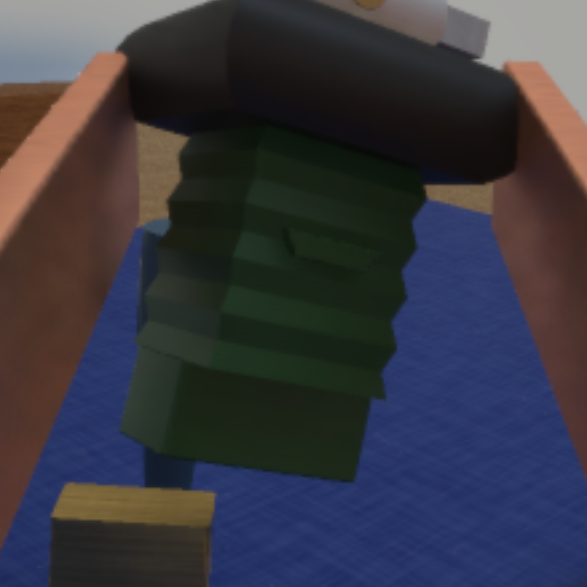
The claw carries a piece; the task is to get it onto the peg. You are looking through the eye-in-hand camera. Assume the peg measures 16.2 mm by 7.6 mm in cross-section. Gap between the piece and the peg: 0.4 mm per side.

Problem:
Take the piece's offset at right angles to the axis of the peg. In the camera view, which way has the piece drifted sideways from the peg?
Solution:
To the right
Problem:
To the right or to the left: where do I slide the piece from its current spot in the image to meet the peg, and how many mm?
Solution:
To the left, 10.1 mm
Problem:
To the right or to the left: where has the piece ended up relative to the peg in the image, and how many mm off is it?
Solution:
To the right, 10.1 mm
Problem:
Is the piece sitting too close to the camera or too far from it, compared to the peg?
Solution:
Too close
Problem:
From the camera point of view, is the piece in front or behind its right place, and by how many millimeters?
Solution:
In front, 1.8 mm
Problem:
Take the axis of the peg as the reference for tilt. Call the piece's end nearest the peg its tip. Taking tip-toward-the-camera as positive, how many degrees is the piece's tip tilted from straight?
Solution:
18 degrees
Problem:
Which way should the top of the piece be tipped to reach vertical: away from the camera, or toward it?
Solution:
toward
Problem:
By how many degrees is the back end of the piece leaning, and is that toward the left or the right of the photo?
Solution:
9°, toward the right.
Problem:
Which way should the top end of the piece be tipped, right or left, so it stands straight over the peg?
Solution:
It should be tipped left.
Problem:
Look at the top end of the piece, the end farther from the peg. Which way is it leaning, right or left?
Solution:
Right
